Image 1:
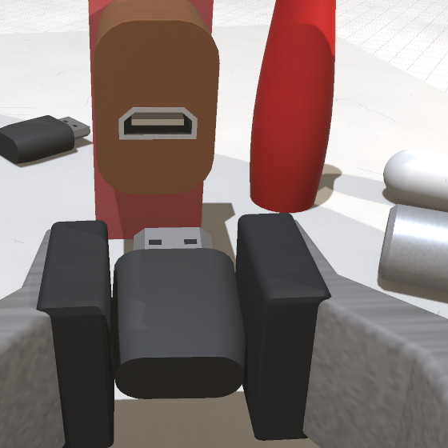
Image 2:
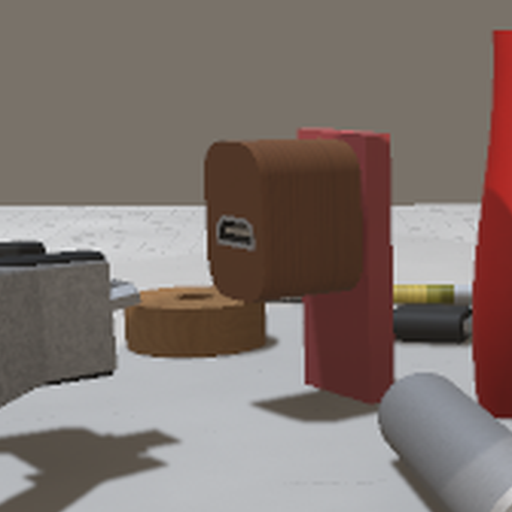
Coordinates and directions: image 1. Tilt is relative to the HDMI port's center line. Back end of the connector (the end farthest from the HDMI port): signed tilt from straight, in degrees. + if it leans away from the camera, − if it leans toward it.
9°
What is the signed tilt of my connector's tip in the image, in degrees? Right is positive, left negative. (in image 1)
3°
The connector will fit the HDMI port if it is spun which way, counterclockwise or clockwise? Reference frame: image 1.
clockwise
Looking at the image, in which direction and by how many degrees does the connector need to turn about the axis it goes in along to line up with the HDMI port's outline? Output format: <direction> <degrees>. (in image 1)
clockwise 2
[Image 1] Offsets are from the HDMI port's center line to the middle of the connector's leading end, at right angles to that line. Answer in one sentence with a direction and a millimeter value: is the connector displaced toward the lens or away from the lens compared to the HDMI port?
It is displaced 11.1 mm away from the lens.
